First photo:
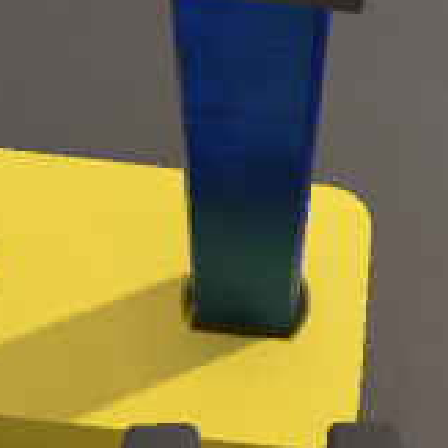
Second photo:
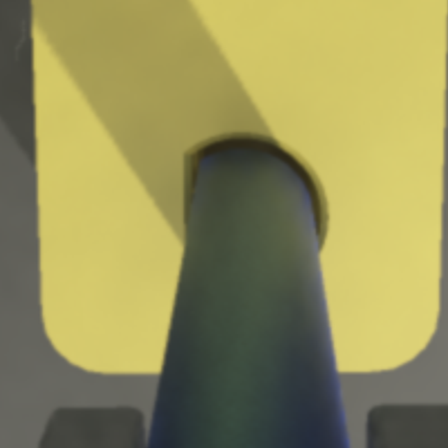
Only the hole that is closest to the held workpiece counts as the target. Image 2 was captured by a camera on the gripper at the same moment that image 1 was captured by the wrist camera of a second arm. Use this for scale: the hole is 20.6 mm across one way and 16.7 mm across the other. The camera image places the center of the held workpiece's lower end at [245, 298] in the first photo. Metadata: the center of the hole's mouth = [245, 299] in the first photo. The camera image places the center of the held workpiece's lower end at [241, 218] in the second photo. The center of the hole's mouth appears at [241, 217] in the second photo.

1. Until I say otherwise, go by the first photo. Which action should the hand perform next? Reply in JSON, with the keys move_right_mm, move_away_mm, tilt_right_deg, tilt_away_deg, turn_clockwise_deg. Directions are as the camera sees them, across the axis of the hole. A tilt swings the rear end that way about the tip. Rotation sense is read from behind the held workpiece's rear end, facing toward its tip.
{"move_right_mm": 0.0, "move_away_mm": 0.0, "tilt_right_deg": 0, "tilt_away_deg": 0, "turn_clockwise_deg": 0}
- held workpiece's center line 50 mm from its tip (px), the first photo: [249, 120]
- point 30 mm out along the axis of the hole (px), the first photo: [247, 204]
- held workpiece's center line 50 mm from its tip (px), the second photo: [235, 365]
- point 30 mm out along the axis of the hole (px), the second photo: [238, 293]
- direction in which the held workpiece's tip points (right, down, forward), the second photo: [-0.05, -0.20, 0.98]
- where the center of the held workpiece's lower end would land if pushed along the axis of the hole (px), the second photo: [241, 217]
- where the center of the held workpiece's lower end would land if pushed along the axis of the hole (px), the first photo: [245, 299]
